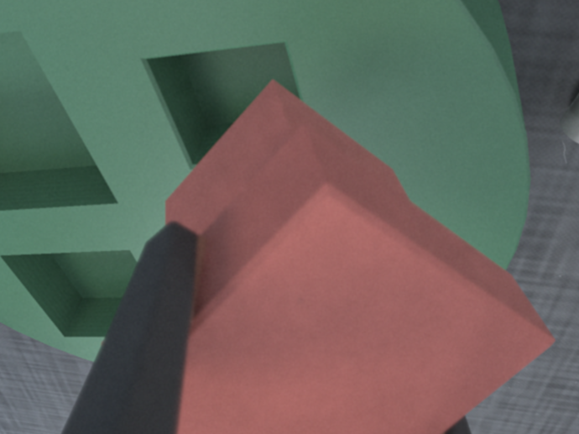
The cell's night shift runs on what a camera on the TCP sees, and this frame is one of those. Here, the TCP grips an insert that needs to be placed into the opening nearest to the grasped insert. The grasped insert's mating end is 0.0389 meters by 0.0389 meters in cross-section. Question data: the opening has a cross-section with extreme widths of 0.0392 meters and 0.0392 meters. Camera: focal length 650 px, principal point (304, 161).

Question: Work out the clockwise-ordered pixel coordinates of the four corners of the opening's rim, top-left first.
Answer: (144, 60), (283, 44), (315, 157), (192, 166)
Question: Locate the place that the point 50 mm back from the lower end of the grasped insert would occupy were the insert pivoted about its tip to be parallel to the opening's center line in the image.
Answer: (237, 371)
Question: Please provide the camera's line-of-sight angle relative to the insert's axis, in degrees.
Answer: 34 degrees
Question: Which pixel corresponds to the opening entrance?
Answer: (233, 111)
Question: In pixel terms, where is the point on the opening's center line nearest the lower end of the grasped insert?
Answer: (207, 188)
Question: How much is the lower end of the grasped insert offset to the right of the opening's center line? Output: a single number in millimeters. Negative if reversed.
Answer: 16.9
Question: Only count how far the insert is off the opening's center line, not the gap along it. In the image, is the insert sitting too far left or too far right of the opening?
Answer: Right
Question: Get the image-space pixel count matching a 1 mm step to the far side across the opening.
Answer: 2.7
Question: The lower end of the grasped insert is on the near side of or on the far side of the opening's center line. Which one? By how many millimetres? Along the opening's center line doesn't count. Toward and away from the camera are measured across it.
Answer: near side, 8.9 mm
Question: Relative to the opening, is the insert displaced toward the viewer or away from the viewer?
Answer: Toward the viewer
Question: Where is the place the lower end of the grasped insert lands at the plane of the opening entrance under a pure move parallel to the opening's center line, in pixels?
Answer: (298, 104)
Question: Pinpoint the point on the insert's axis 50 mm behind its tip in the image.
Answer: (322, 335)
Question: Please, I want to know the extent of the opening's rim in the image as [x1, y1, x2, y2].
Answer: [144, 44, 315, 166]
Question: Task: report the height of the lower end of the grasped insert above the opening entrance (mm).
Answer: 31.0 mm
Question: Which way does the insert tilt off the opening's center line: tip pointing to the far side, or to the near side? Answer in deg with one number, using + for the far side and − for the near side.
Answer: 16
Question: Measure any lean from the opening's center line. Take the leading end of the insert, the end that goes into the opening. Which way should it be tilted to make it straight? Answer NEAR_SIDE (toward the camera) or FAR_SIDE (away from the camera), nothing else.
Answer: NEAR_SIDE
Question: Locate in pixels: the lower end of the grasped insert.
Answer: (280, 182)
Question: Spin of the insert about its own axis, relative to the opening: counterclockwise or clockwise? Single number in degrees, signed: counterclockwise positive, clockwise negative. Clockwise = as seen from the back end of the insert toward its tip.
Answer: 35
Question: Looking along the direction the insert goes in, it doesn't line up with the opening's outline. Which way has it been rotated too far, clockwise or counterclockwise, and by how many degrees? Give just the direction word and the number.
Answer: counterclockwise 35
